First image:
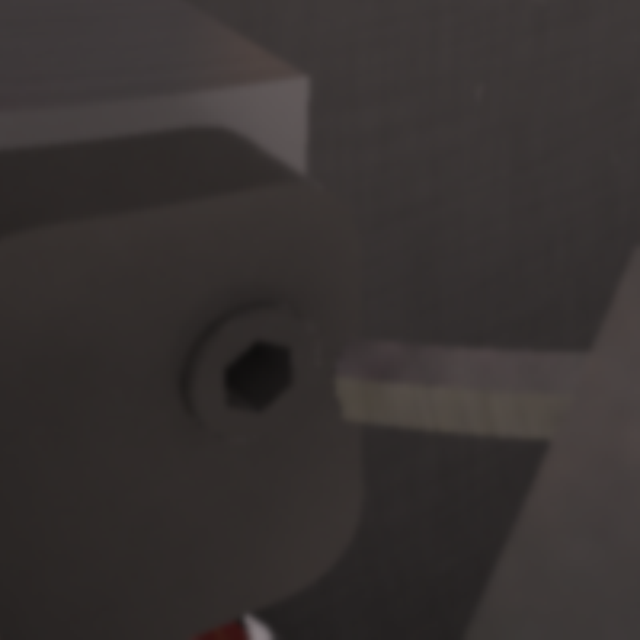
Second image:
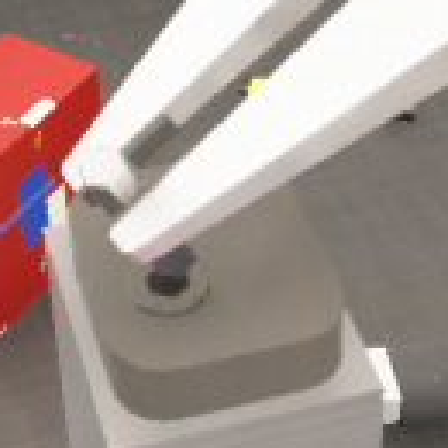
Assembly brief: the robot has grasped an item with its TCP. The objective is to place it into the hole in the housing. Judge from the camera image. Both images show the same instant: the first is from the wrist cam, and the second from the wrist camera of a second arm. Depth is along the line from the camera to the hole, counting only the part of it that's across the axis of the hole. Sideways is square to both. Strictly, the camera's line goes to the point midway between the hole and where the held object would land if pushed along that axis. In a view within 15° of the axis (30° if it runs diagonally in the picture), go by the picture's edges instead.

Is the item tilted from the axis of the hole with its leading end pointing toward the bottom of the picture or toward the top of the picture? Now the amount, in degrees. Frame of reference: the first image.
27 degrees down
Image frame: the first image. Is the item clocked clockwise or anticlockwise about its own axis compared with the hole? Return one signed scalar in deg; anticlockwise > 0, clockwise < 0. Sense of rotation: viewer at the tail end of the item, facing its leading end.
-1
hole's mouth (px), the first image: (258, 377)
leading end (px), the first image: (354, 380)
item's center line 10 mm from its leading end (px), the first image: (466, 391)
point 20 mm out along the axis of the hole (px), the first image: (413, 492)
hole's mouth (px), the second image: (168, 281)
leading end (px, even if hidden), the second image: (176, 258)
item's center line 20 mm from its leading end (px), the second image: (137, 210)
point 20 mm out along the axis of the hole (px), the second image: (163, 199)
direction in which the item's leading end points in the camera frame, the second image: [0.33, 0.48, 0.81]
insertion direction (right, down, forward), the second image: [0.05, 0.79, 0.61]
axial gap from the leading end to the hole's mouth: 13 mm
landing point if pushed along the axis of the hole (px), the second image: (179, 311)
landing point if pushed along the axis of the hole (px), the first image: (257, 308)
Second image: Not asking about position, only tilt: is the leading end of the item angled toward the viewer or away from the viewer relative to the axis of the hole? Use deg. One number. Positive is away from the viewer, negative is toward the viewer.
+21
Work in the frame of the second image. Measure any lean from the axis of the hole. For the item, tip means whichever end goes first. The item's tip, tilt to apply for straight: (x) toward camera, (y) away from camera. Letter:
x
